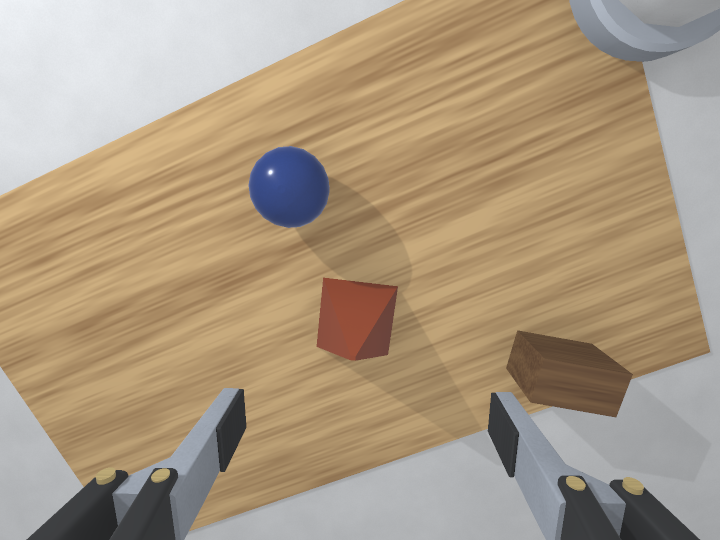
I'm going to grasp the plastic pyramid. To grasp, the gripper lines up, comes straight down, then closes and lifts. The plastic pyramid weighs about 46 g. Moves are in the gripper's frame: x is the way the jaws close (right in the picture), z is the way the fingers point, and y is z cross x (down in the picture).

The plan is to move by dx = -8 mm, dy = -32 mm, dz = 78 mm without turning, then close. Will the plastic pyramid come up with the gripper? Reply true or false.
false

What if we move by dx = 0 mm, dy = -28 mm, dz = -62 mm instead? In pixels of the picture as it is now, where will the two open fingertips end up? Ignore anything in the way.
(154, 458) and (582, 465)

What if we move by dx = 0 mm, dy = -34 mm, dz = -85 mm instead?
(74, 526) and (665, 538)

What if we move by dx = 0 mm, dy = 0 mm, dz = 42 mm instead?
(270, 360) and (463, 362)

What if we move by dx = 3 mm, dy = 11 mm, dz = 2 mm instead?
(255, 429) and (491, 433)
